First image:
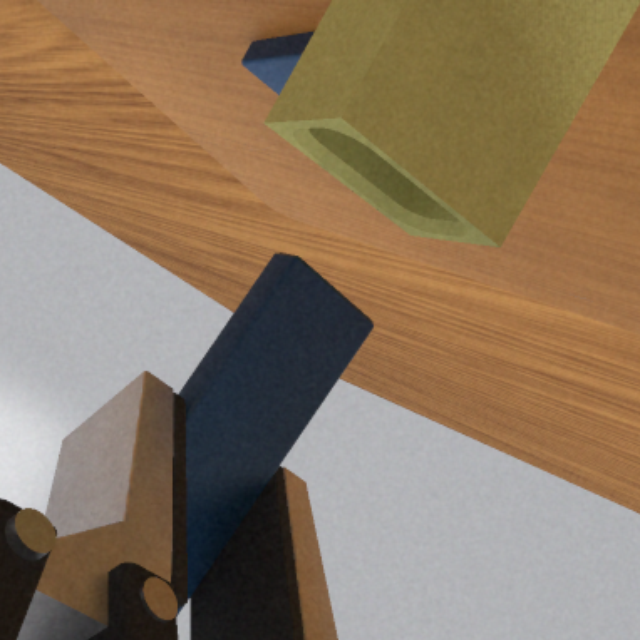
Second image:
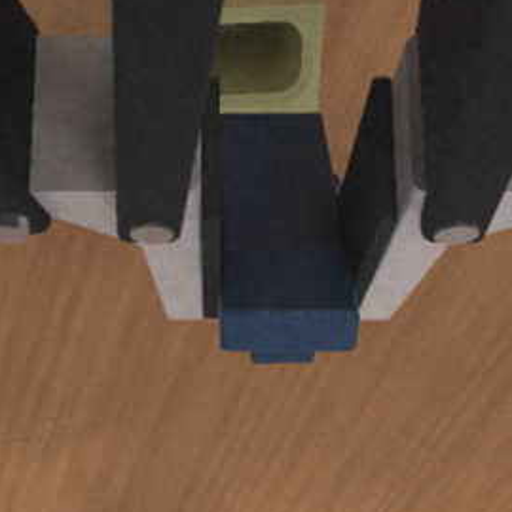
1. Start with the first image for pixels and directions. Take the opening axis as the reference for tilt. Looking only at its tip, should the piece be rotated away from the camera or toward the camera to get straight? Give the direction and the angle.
Toward the camera, 4°
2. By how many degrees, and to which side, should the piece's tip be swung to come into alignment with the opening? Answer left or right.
5 degrees, left
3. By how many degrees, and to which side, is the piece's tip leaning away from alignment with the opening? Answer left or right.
5 degrees, right
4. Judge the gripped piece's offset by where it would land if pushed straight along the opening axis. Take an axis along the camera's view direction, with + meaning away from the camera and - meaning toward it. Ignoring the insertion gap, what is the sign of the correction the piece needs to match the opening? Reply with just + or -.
-
